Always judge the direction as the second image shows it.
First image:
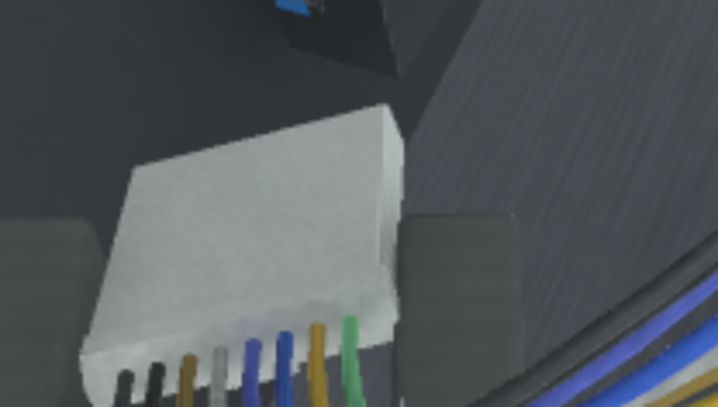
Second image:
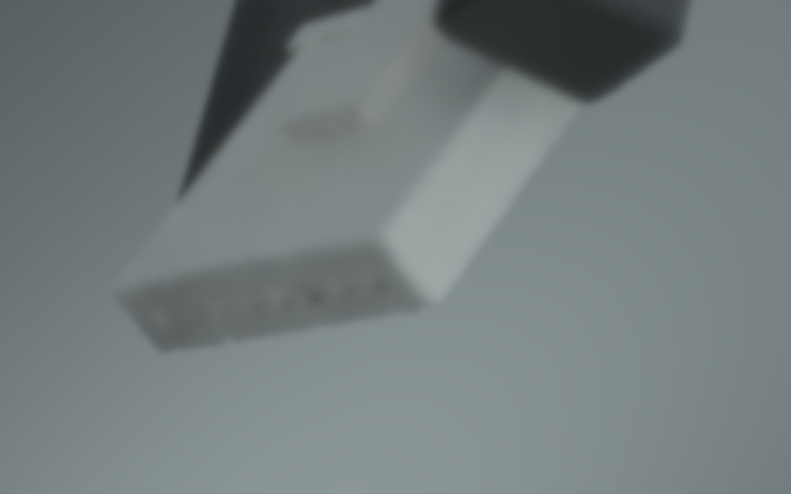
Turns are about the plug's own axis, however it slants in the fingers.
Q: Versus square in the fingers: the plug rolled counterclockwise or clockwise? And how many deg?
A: clockwise, 16°
